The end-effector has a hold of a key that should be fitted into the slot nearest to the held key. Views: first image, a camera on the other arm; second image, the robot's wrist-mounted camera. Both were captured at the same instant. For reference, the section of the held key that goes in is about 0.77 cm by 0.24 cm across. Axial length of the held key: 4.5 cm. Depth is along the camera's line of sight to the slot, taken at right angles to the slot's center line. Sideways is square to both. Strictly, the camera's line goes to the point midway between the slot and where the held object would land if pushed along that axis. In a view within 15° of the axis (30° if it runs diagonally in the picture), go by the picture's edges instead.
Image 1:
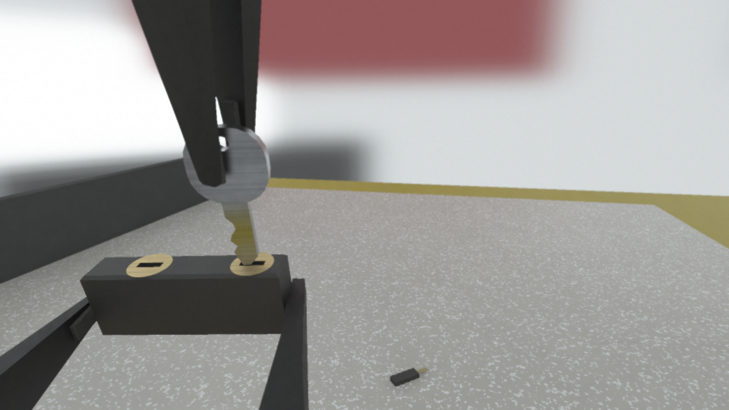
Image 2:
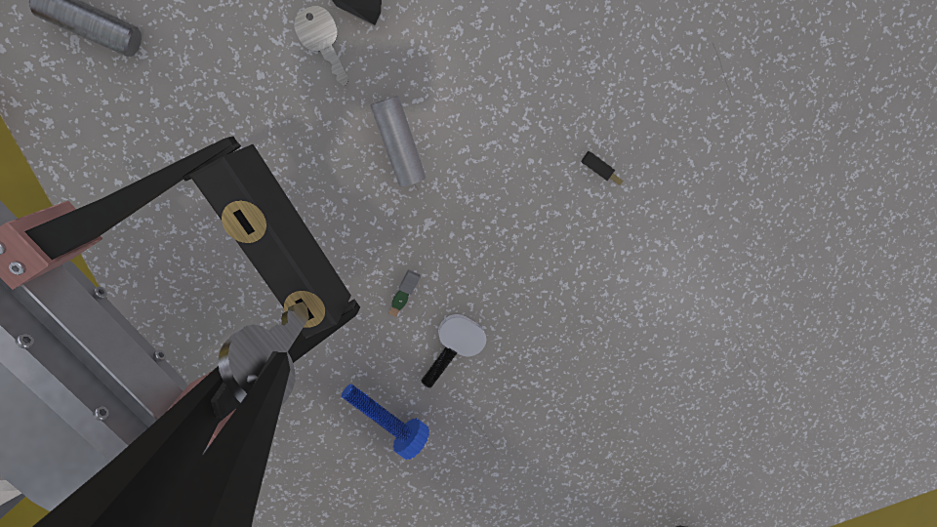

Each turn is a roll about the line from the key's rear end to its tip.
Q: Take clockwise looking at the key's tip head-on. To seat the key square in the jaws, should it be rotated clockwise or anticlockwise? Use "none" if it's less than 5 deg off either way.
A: anticlockwise
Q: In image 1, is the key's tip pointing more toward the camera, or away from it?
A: away
